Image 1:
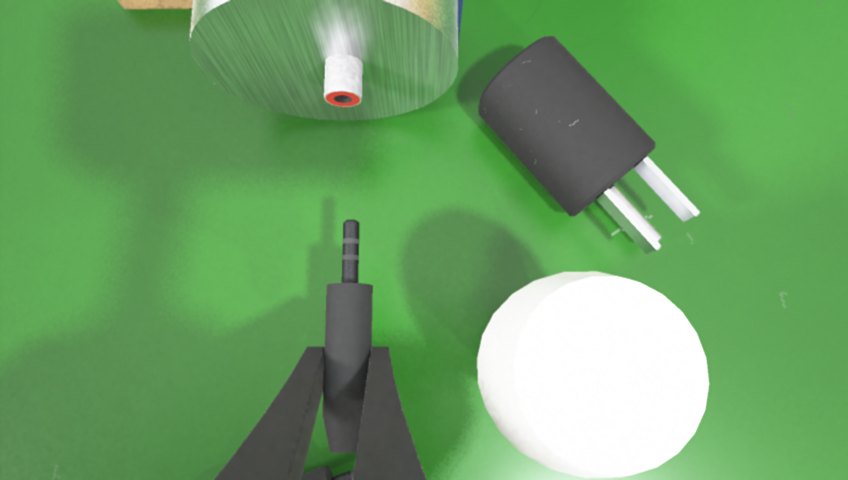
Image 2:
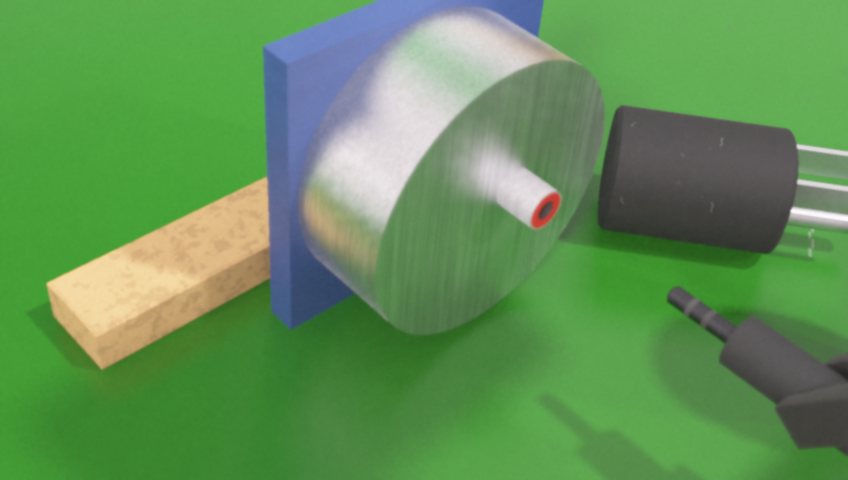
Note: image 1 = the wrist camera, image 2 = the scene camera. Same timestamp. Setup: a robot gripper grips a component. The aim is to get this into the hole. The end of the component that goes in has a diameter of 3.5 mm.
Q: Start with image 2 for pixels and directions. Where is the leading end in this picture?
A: (671, 292)

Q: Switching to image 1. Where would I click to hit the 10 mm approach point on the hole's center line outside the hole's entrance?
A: (341, 141)

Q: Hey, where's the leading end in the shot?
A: (351, 220)

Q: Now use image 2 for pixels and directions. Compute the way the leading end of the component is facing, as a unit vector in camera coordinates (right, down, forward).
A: [-0.67, -0.53, 0.52]

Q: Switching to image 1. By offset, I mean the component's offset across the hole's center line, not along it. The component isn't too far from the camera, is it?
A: Yes, it is.

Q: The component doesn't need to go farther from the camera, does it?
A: No, it doesn't.

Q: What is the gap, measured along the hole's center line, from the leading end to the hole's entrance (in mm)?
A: 28

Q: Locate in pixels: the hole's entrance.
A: (342, 99)

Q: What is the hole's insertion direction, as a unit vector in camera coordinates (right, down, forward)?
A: [0.00, -0.98, 0.20]

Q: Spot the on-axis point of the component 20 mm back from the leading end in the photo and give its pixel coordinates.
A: (349, 314)

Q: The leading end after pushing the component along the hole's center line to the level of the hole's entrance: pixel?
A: (354, 100)

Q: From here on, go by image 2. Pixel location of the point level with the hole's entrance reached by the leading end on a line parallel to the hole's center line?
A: (554, 209)

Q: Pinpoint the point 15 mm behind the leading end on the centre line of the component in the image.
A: (742, 343)

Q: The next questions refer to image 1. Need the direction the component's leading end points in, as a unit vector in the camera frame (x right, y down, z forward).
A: [0.00, -0.98, 0.20]

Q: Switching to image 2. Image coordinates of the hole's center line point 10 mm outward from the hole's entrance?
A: (586, 239)

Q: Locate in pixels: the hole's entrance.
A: (545, 210)
